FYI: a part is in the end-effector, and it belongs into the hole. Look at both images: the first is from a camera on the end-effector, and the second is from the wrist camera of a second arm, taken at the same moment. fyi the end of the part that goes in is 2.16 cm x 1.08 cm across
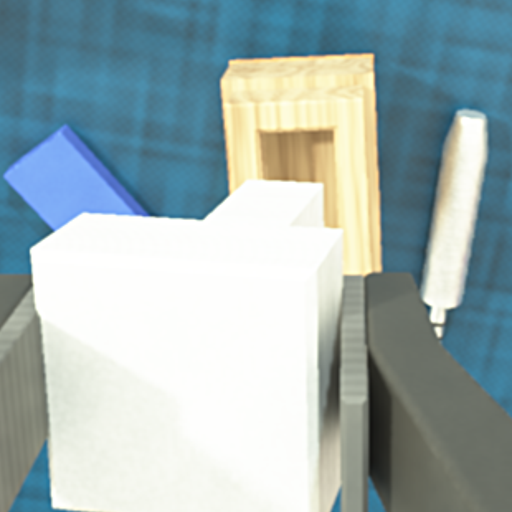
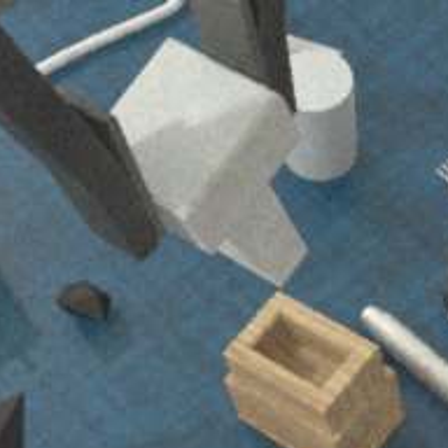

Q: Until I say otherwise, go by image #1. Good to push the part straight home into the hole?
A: No. Swing the part's tail end 11.6° to the right, pivoting on its tip. Twist it 2.5° anticlockwise, as seen from its tail end. Move the part 0.8 mm to the right and 2.9 mm further from the camera. Then slide it straight in.

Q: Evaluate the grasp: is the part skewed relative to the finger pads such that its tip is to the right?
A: Yes
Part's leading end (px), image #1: [286, 255]
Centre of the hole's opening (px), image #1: [300, 197]
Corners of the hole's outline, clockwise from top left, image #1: [258, 133], [333, 130], [340, 259], [268, 262]
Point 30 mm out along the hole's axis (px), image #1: [292, 256]
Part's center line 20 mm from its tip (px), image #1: [246, 307]
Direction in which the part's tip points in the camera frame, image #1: [0.19, -0.26, 0.95]
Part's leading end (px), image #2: [259, 248]
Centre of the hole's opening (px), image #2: [300, 349]
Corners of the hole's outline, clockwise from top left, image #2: [280, 312], [351, 351], [320, 387], [250, 346]
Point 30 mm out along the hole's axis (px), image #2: [277, 275]
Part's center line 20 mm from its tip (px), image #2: [226, 199]
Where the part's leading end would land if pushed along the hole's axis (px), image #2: [291, 344]
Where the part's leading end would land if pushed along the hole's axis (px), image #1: [298, 181]

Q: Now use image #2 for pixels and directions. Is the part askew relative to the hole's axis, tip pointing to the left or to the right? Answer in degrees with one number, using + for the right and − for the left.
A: +9.9

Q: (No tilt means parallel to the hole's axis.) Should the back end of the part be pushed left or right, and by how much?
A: Right, 9.9°
